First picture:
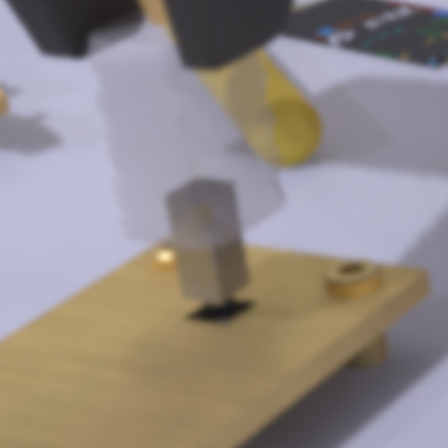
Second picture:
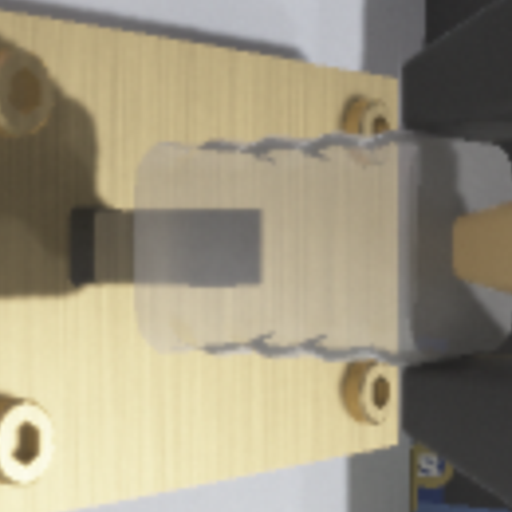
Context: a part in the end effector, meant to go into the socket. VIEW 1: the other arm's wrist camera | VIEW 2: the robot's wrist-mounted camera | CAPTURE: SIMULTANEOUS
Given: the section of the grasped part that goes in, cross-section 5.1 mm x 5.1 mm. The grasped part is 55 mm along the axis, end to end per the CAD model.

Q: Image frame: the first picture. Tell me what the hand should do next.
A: It's lined up and straight, so slide it straight in.
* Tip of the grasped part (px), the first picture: [216, 291]
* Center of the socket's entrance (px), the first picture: [220, 310]
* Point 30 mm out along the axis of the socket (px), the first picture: [172, 27]
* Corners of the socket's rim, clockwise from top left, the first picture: [181, 319], [216, 295], [259, 301], [224, 326]
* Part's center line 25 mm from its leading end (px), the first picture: [176, 55]
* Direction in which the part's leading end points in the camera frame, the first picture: [0.11, 0.96, 0.25]
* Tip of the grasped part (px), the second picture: [119, 247]
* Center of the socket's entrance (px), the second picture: [97, 246]
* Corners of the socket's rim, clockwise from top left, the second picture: [69, 206], [125, 208], [125, 285], [69, 286]
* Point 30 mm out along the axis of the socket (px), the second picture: [455, 246]
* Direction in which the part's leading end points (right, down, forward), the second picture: [-0.89, 0.00, 0.46]
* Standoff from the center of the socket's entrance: 2.1 mm
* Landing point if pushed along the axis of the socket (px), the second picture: [98, 247]
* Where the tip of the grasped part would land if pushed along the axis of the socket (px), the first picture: [220, 310]
